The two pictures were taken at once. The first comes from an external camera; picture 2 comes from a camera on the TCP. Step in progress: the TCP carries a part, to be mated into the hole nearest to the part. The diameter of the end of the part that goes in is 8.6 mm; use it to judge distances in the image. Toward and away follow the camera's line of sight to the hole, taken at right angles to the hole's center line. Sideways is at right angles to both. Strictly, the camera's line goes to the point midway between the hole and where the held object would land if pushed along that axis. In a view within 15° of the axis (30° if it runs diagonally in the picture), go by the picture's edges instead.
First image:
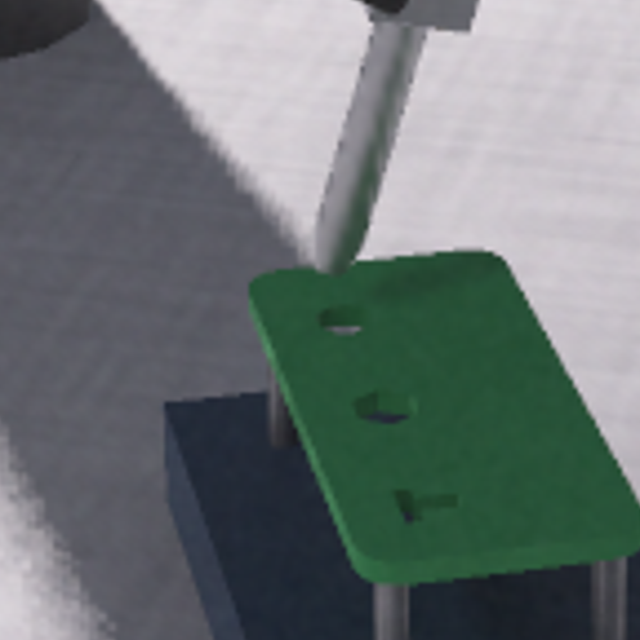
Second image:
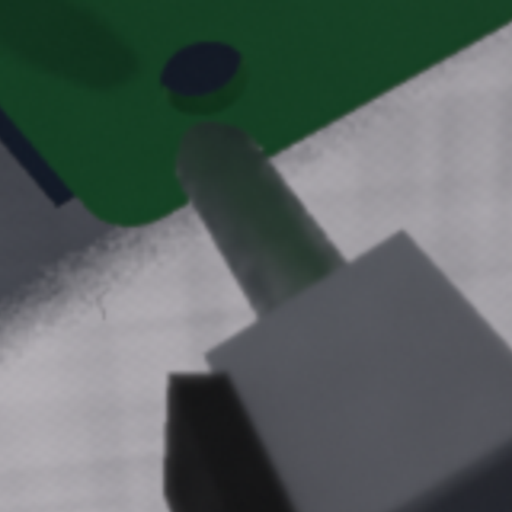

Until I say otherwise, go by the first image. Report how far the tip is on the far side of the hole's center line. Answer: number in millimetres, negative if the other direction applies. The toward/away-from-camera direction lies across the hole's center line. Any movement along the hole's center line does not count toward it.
2.2
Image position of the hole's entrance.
x=345, y=319
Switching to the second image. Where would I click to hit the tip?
x=207, y=148
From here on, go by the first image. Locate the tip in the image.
x=330, y=264
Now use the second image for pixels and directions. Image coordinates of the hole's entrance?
x=204, y=78
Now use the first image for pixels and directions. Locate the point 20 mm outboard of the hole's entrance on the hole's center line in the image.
x=342, y=209
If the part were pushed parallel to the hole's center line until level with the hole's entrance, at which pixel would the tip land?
x=331, y=312
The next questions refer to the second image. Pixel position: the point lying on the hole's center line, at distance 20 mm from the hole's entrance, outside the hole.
x=244, y=189
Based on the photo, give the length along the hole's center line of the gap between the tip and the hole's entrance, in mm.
8.8 mm
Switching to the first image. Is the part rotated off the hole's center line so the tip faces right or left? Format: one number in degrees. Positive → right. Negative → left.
-15
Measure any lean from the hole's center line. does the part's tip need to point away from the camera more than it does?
no
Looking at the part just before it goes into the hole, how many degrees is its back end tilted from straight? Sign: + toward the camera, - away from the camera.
+7°
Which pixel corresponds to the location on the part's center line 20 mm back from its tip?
x=360, y=164
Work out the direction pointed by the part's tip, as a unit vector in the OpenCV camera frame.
[-0.23, 0.87, 0.44]
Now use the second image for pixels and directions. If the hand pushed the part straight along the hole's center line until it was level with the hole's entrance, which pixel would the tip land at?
x=191, y=101
